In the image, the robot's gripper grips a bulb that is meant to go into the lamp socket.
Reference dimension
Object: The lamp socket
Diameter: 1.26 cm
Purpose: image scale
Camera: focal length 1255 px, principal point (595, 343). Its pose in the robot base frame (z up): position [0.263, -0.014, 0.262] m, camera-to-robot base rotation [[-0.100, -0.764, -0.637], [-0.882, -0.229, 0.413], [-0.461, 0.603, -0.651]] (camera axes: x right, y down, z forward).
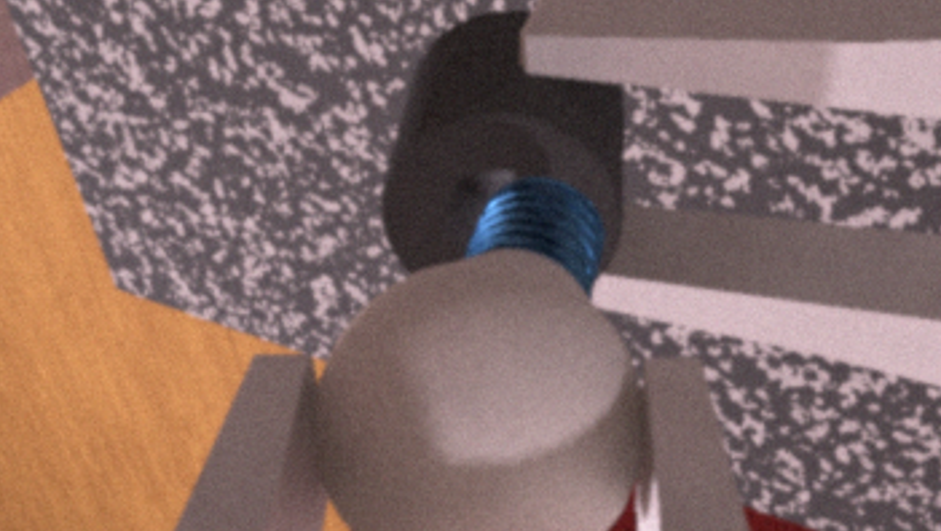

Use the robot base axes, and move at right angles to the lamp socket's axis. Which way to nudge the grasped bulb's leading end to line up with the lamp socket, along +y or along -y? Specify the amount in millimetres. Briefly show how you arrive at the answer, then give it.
Move right ≈ -4.3 mm, along [-0.23, -0.87, -0.43]
Move to the far side ≈ 7.3 mm, along [-0.97, 0.21, 0.10]
y: -4.3 × -0.87 + 7.3 × 0.21 = 5.3 mm
Answer: +y, 5.3 mm

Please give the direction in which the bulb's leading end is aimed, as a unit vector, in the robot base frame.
[-0.01, 0.32, -0.95]

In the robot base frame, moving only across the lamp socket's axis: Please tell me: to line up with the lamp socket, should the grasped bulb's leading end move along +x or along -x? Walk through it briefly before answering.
Move right ≈ -4.3 mm, along [-0.23, -0.87, -0.43]
Move to the far side ≈ 7.3 mm, along [-0.97, 0.21, 0.10]
x: -4.3 × -0.23 + 7.3 × -0.97 = -6.1 mm
Answer: -x

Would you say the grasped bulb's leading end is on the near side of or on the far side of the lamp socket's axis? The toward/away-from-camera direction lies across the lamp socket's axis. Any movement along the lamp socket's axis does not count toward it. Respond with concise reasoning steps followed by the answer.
Leading end at (544, 227), lamp socket at (500, 221)
Gap along the axis ≈ 10.6 mm
Pushed straight in, it lands at (550, 167)
Its miss has a component of 60.1 px to the near side
Scale that way ≈ 8.22 px/mm
Offset = 60.1 / 8.22 = 7.3 mm
Answer: near side

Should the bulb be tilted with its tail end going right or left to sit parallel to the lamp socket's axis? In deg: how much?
right, 7°

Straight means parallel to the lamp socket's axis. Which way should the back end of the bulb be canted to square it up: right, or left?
It should be canted right.

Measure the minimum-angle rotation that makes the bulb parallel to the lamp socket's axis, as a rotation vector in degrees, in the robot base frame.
[7, -1, 0]
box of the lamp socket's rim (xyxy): [440, 170, 560, 269]
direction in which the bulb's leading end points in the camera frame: [0.15, -0.64, 0.76]
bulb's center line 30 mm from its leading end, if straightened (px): (522, 454)
